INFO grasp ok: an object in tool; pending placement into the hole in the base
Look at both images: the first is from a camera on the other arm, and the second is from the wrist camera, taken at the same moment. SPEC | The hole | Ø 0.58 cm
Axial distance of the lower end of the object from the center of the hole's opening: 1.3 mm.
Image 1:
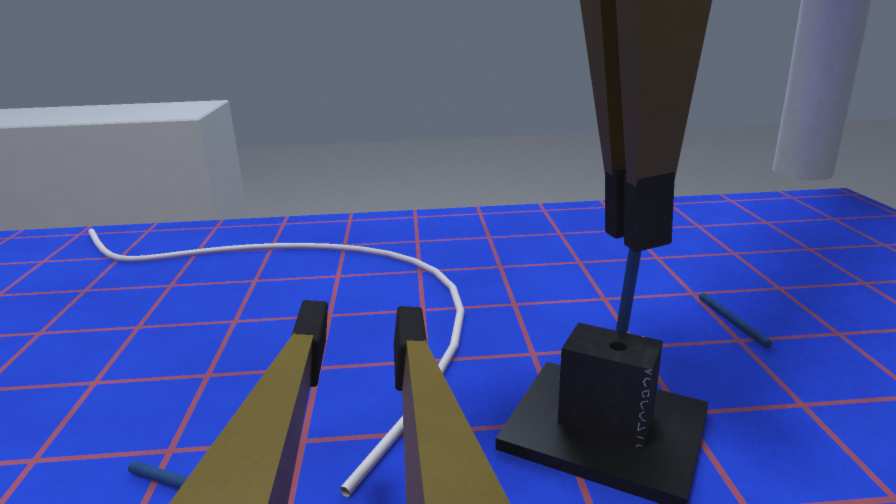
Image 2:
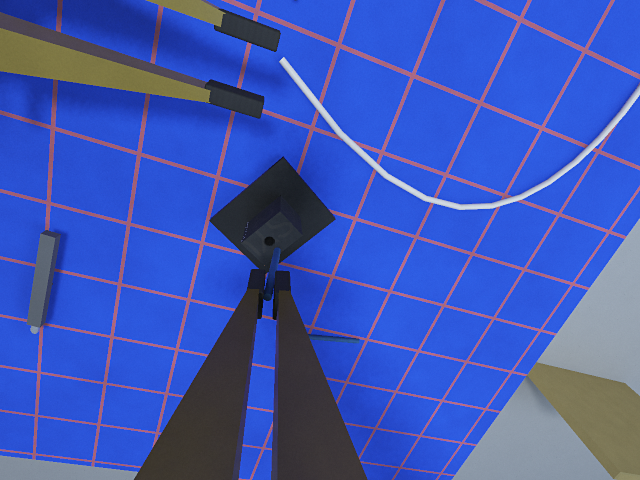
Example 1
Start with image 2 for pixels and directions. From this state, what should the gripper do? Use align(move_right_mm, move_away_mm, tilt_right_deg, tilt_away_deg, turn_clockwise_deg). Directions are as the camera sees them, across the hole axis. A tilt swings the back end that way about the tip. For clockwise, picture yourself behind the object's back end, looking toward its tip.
align(-5.0, -4.1, 4, -1, 0)
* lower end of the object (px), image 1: (621, 333)
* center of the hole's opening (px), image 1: (618, 345)
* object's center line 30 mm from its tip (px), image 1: (634, 257)
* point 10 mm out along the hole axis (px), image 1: (620, 320)
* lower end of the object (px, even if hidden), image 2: (277, 249)
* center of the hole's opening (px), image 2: (269, 241)
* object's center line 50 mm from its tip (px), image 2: (267, 297)
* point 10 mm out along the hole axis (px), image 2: (268, 248)
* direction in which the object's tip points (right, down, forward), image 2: [-0.02, -0.41, 0.91]
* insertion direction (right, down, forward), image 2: [-0.09, -0.40, 0.91]
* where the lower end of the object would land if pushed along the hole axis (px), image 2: (277, 248)
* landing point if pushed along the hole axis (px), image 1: (621, 336)

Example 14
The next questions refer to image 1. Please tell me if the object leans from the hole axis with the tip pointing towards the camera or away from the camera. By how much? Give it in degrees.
away, 3°
